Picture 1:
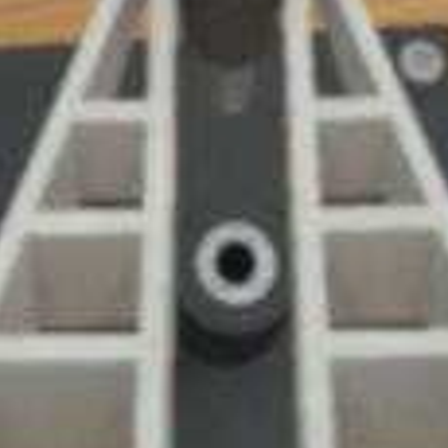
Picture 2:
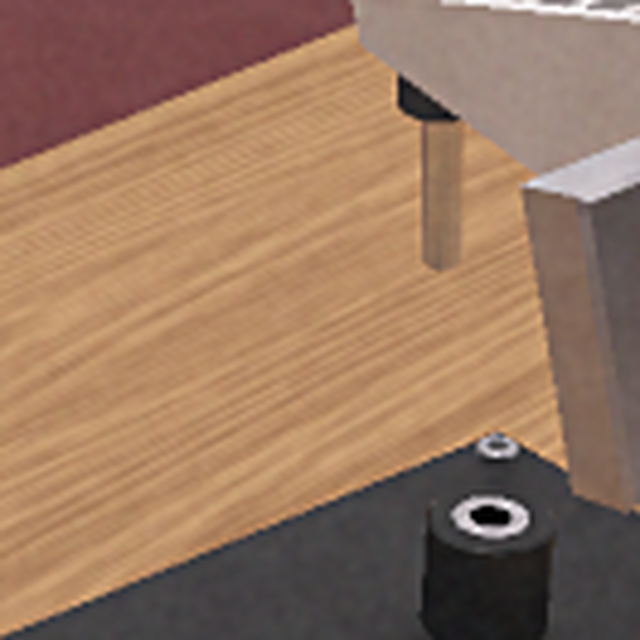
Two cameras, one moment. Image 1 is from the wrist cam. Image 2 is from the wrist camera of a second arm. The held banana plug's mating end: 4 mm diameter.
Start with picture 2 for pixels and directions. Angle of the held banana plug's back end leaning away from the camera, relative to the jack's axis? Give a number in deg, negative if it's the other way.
-5

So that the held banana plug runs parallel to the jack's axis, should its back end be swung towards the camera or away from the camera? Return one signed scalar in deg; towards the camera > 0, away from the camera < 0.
-5

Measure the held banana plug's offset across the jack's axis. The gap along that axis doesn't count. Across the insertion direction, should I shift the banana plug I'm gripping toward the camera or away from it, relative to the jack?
I should shift it toward the camera.

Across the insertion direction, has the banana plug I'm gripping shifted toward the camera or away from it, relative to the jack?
It has shifted away from the camera.

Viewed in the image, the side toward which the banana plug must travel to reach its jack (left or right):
Right

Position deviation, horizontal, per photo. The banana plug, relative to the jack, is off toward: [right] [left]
Left
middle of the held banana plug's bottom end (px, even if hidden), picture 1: (230, 93)
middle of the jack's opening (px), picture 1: (235, 263)
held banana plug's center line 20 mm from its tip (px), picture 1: (230, 10)
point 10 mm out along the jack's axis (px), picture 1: (245, 231)
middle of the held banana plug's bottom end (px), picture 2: (441, 263)
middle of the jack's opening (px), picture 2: (491, 516)
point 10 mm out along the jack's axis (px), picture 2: (497, 433)
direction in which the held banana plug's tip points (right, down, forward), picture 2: [0.06, 0.81, 0.59]
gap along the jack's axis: 27.0 mm
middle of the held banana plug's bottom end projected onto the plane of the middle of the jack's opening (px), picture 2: (427, 496)
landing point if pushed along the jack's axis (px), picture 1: (206, 193)

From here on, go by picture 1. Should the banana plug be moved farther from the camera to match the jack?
No

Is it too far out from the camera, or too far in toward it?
Too far out from the camera, 5.7 mm.
